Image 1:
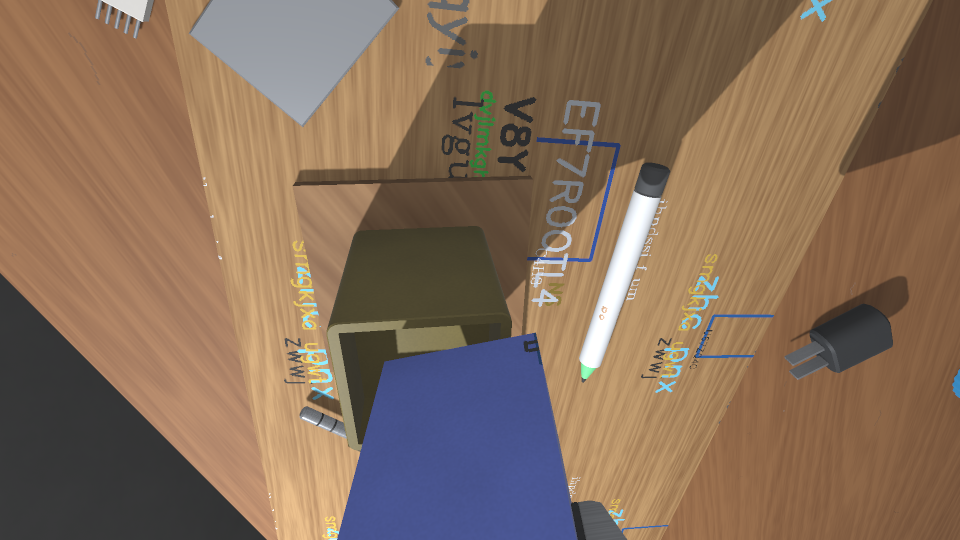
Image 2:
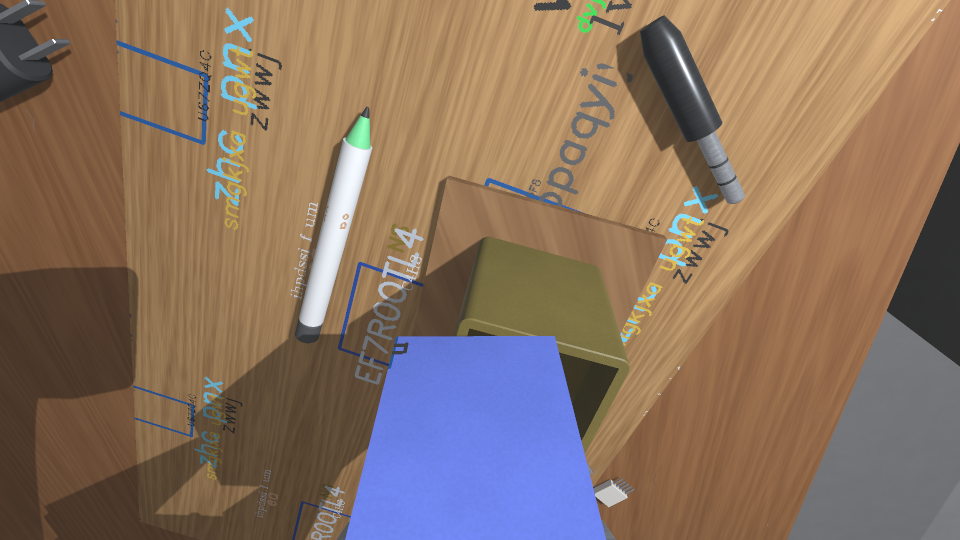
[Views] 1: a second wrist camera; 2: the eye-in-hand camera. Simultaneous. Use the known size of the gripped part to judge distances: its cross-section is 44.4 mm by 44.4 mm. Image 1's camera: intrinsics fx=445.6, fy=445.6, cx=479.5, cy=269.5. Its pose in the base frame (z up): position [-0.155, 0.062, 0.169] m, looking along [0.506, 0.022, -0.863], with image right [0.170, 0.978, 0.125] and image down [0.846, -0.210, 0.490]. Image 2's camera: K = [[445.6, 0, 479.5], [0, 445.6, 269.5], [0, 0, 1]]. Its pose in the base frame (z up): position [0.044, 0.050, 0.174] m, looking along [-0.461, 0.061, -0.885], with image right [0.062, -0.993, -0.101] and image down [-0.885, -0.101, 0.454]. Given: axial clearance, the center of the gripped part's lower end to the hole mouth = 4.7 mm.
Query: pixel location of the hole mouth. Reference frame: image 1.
(425, 387)
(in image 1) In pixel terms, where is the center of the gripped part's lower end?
(476, 402)
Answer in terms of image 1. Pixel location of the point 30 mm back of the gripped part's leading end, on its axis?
(477, 492)
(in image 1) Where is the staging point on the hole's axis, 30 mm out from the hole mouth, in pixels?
(427, 473)
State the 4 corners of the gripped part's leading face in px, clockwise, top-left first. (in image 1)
(384, 361), (535, 332), (558, 438), (428, 460)
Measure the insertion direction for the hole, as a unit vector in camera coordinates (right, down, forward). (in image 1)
[-0.12, -0.49, 0.86]
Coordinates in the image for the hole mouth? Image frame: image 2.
(522, 404)
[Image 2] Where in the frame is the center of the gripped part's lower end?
(475, 394)
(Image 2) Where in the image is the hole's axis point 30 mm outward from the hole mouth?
(520, 487)
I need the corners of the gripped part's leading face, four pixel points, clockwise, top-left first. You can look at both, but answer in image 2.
(396, 336), (554, 335), (543, 443), (408, 444)
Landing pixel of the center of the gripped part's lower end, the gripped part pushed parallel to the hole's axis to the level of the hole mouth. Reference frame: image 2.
(477, 383)
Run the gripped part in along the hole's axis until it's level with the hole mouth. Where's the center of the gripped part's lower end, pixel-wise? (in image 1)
(475, 391)
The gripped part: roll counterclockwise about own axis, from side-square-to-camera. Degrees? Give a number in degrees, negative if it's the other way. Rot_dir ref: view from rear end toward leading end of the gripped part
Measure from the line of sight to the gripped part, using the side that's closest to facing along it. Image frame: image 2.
0
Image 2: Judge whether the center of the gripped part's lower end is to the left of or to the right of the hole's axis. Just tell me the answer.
left
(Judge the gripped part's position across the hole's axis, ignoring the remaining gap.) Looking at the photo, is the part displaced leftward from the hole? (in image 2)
Yes
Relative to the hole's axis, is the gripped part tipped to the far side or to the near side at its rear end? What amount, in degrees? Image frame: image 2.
far side, 2°
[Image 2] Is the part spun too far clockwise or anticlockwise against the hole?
anticlockwise
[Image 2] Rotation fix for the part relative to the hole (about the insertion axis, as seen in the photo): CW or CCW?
CW
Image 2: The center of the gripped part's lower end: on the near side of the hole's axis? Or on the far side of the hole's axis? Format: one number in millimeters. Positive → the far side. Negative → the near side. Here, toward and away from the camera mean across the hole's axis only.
-6
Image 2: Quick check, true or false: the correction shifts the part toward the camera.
False
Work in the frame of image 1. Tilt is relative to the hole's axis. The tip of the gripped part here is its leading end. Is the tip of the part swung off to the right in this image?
Yes.
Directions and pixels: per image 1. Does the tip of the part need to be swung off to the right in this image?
No.
